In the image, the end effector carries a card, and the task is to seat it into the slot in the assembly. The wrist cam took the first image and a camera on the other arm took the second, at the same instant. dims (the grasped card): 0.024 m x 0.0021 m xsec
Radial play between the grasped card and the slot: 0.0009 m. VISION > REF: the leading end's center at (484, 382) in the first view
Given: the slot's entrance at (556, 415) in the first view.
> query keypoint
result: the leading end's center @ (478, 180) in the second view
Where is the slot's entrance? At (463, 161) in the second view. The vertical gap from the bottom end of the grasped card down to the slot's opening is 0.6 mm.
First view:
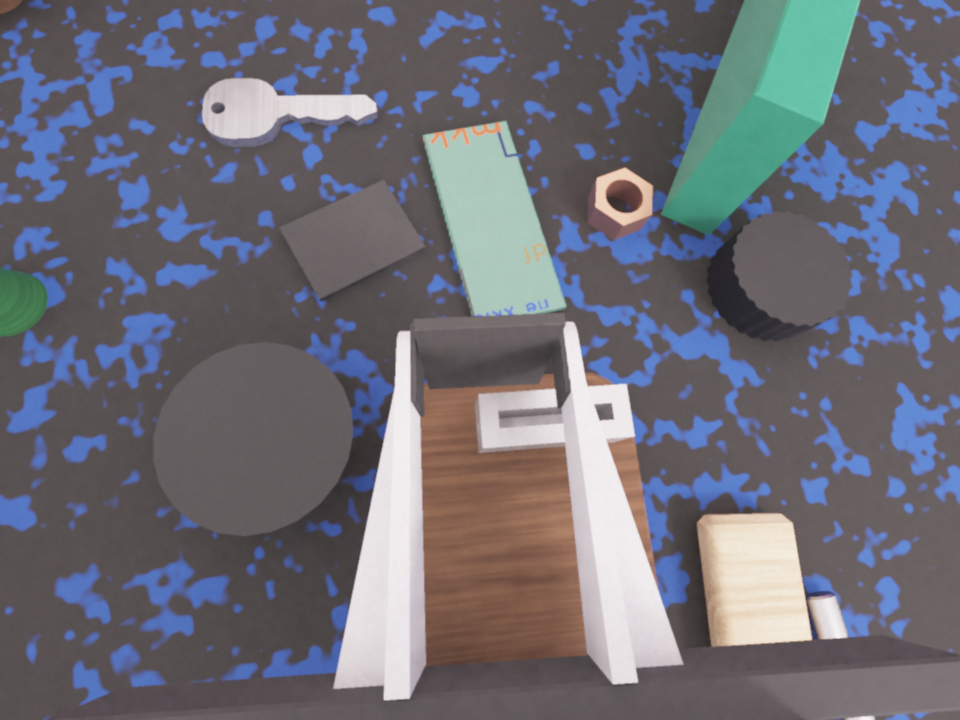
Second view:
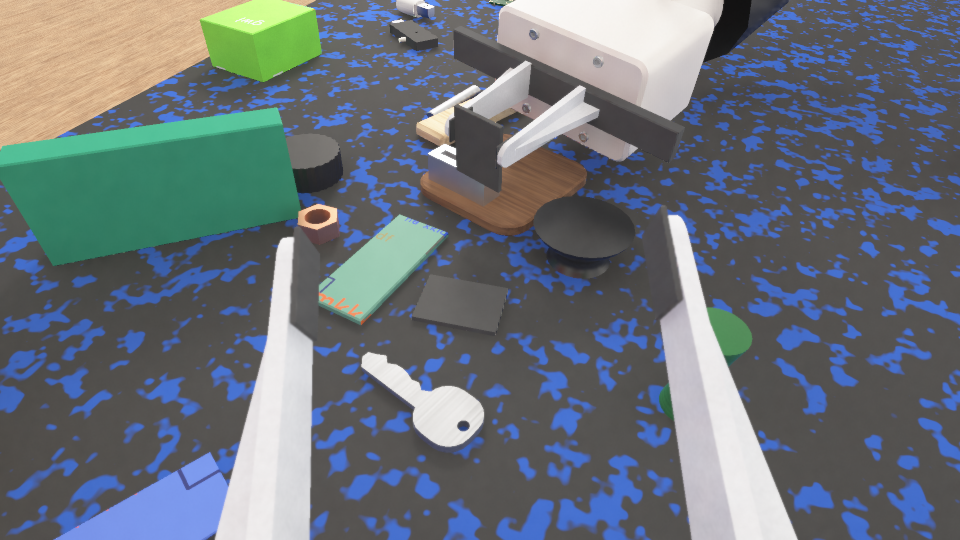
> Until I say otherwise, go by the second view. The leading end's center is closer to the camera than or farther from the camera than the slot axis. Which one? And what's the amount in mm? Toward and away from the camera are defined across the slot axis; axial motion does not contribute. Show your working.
The second view: leading end at (478, 180), slot at (463, 161)
The first view: leading end at (484, 382), slot at (556, 415)
Let g be the gap along the axis, d the offset away from the second view's camera, and s the offset to the right in the second view
s ≈ 6.6 mm
In the second view it looks -7.9 mm out along the axis: 0.85 g + 0.52 d - 0.01 s = -7.9
In the first view it looks -14.7 mm across the axis (down is positive): 0.98 d + 0.18 s = -14.7
Solving: g = 0.7 mm, d = -16.2 mm
So: Closer, 16.2 mm

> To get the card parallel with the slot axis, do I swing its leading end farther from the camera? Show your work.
If it were straight, the card would be seen about 57° from end-on
It's seen about 52° from end-on
Its rear end leans 57 - 52 = 5° closer to the camera, so its leading end points farther from the camera
So: No

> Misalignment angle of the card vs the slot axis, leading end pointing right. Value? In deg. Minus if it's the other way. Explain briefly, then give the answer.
Leading end at (478, 180)
30 mm back along its center line: (478, 119)
If it were straight, that would be at (480, 116)
The difference has a component of 2.4 px left
At about 2.53 px/mm, that's 2.4 / 2.53 = 0.9 mm
Its rear end leans asin(0.9 / 30) = 2° that way, so its leading end points right
So: 2

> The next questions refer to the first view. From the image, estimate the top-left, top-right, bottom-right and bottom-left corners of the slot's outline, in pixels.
(497, 410), (612, 402), (614, 419), (499, 428)

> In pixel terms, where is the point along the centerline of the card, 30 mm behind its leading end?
(489, 326)

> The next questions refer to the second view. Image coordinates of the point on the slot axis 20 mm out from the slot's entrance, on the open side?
(464, 120)

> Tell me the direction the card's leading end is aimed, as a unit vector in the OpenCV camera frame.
[0.00, 0.68, 0.74]

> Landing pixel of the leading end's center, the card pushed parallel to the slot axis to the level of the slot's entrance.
(478, 181)

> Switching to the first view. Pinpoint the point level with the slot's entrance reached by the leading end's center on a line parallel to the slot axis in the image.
(483, 383)

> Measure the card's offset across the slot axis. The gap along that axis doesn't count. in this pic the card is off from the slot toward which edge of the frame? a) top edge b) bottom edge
a

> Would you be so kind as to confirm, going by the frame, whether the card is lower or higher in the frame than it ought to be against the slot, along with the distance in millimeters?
Higher, 7.0 mm
